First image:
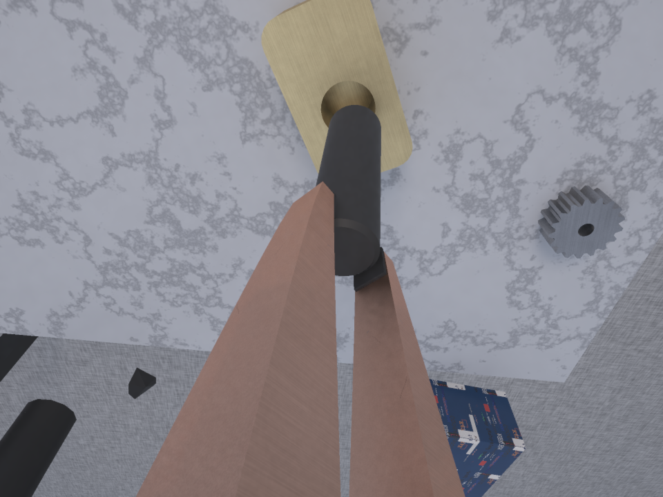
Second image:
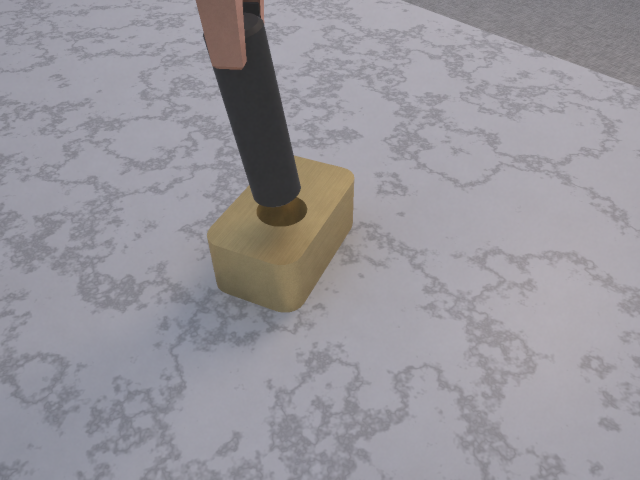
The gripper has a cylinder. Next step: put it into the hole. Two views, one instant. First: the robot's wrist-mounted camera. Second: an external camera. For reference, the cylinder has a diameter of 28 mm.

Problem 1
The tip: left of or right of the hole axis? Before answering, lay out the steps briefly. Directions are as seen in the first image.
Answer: Tip at (355, 128), hole at (348, 109)
Gap along the axis ≈ 17.5 mm
Pushed straight in, it lands at (354, 118)
Its miss has a component of 6.1 px right
Scale that way ≈ 1.76 px/mm
Offset = 6.1 / 1.76 = 3.5 mm
=> Right
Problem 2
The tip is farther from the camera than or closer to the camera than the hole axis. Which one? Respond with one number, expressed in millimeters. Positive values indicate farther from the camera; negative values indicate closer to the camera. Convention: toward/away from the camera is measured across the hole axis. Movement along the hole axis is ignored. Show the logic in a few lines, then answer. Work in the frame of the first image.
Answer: The first image: tip at (355, 128), hole at (348, 109)
The second image: tip at (277, 193), hole at (281, 210)
Let g be the gap along the axis, d the offset away from the first image's camera, and s the offset to the right in the first image
s ≈ 3.5 mm
In the first image it looks 9.9 mm out along the axis: 0.27 g + 0.96 d - 0.03 s = 9.9
In the second image it looks 9.8 mm out along the axis: 0.78 g - 0.42 d - 0.47 s = 9.8
Solving: g = 17.6 mm, d = 5.5 mm
=> 5.5
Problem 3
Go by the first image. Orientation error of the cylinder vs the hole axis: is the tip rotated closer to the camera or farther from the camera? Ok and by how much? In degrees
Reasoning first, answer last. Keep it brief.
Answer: If it were straight, the cylinder would be seen about 18° from end-on
It's seen about 26° from end-on
Its back end leans 26 - 18 = 8° farther from the camera, so its tip points closer to the camera
=> Closer, 8°
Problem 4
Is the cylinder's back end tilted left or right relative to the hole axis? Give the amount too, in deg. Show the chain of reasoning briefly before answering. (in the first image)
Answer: Tip at (355, 128)
50 mm back along its center line: (349, 178)
If it were straight, that would be at (357, 165)
The difference has a component of 8.1 px left
At about 2.26 px/mm, that's 8.1 / 2.26 = 3.6 mm
Its back end leans asin(3.6 / 50) = 4° that way, so its tip points right
=> Left, 4°
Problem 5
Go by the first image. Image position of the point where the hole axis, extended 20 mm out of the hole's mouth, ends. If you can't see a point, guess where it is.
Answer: (348, 120)
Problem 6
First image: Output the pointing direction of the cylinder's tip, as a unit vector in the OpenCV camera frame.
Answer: [0.09, -0.67, 0.74]
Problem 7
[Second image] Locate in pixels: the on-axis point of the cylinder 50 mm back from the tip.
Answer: (257, 118)
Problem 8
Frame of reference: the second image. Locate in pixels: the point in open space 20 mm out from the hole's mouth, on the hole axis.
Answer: (279, 183)
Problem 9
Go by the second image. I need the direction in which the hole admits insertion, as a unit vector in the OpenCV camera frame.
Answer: [0.01, 0.74, 0.67]
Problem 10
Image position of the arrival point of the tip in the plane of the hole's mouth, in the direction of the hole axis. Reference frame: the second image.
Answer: (279, 216)
